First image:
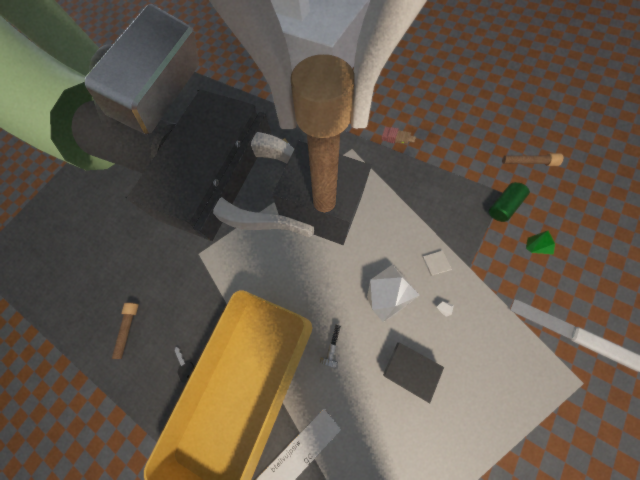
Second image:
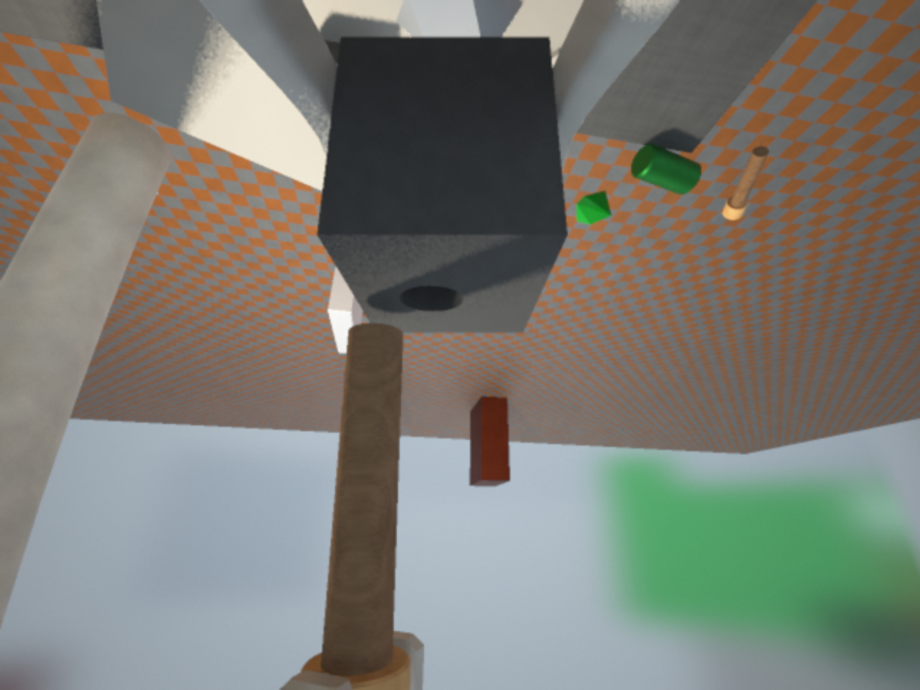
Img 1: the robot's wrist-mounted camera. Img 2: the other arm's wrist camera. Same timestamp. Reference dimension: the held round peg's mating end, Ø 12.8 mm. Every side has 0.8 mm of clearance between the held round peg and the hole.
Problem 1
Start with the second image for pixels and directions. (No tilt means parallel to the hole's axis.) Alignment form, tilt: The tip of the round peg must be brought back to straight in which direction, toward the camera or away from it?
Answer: The tip must be brought back 2° toward the camera.
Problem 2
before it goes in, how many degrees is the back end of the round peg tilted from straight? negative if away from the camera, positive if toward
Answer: +2°
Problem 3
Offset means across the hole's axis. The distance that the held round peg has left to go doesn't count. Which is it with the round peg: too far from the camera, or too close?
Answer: Too far from the camera, 7.5 mm.
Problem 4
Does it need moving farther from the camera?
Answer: No.
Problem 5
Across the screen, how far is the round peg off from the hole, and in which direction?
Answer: 12.3 mm to the left
